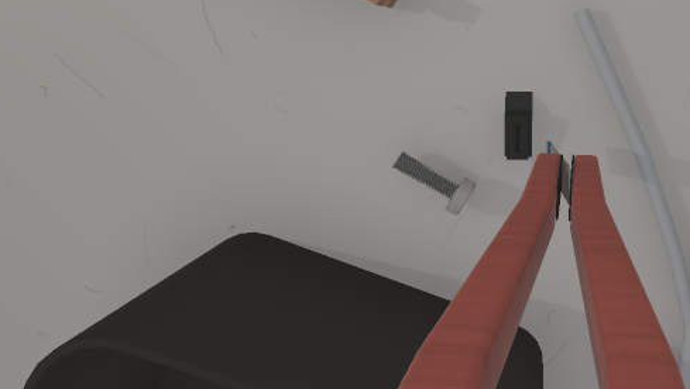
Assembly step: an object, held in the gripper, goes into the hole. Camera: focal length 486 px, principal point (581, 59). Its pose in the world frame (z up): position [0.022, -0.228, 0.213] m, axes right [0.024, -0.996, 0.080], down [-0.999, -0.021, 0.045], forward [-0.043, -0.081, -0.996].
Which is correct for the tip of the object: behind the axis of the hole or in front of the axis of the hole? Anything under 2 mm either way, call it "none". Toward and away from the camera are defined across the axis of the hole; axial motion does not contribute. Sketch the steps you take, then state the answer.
Tip at (548, 155), hole at (517, 138)
Gap along the axis ≈ 7.4 mm
Pushed straight in, it lands at (548, 147)
Its miss has a component of 8.0 px away from the viewer
Scale that way ≈ 2.2 px/mm
Offset = 8.0 / 2.2 = 3.6 mm
Answer: Behind
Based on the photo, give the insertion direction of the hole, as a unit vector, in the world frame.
[0.19, 0.00, -0.98]
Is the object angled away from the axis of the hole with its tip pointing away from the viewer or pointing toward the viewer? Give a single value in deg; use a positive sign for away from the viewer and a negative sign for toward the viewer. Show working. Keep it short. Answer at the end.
Tip at (548, 155)
50 mm back along its center line: (567, 183)
If it were straight, that would be at (549, 223)
The difference has a component of 38.0 px toward the viewer
At about 2.91 px/mm, that's 38.0 / 2.91 = 13.1 mm
Its tail end leans asin(13.1 / 50) = 15° that way, so its tip points away from the viewer
Answer: 15
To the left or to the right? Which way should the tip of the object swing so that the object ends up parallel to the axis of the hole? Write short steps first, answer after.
Tip at (548, 155)
50 mm back along its center line: (567, 183)
If it were straight, that would be at (549, 223)
The difference has a component of 15.6 px to the right
At about 3.22 px/mm, that's 15.6 / 3.22 = 4.8 mm
Its tail end leans asin(4.8 / 50) = 6° that way, so its tip points to the left
Answer: Right
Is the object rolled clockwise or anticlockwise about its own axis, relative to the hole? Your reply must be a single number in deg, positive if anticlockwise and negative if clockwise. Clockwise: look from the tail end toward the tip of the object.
2
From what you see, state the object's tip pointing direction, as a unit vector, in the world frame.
[-0.07, 0.11, -0.99]
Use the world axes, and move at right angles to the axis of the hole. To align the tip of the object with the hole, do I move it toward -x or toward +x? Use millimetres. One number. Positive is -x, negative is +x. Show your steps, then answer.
Move to the right ≈ -13.1 mm, along [-0.03, -1.00, -0.01]
Move away from the viewer ≈ -3.6 mm, along [-0.98, 0.04, -0.19]
x: -13.1 × -0.03 + -3.6 × -0.98 = 3.9 mm
Answer: -3.9
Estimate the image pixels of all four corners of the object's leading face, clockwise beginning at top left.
(546, 140), (549, 140), (550, 169), (547, 169)
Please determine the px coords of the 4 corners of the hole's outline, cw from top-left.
(515, 124), (519, 124), (519, 152), (515, 152)
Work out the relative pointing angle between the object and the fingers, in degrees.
21°
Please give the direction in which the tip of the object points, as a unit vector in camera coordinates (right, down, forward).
[-0.19, 0.02, 0.98]
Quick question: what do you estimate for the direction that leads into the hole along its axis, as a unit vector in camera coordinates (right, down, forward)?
[-0.07, -0.23, 0.97]
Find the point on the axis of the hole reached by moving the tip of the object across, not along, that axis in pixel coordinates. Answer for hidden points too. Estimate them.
(516, 145)
